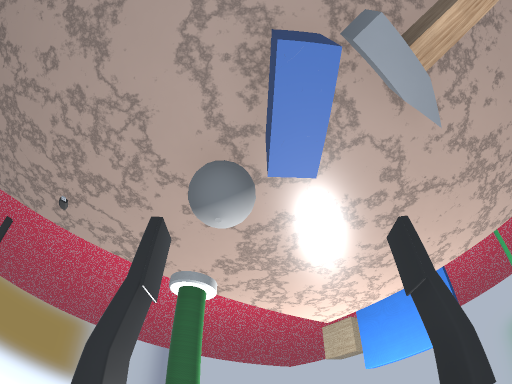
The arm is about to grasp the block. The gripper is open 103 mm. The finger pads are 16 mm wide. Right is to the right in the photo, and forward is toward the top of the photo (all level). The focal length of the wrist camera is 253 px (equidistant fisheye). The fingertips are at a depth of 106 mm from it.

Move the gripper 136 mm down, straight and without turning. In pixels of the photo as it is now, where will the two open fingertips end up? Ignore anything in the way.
(210, 103) and (329, 105)

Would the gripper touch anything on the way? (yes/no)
no

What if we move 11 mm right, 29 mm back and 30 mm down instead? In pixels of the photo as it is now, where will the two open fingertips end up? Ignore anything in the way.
(209, 221) and (374, 219)

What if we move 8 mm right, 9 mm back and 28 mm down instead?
(198, 199) and (381, 199)

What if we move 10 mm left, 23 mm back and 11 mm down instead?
(165, 238) and (354, 238)

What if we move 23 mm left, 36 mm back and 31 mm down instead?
(159, 225) and (320, 227)
